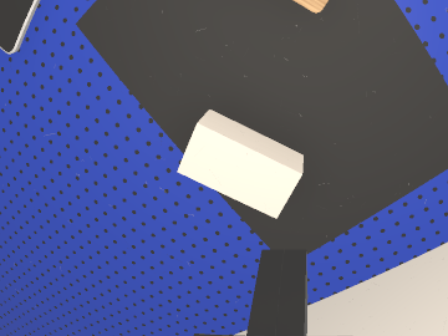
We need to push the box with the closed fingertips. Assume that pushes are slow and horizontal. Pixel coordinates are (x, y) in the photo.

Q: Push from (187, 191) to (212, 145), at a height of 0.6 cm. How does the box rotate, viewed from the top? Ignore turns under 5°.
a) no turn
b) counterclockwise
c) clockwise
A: c
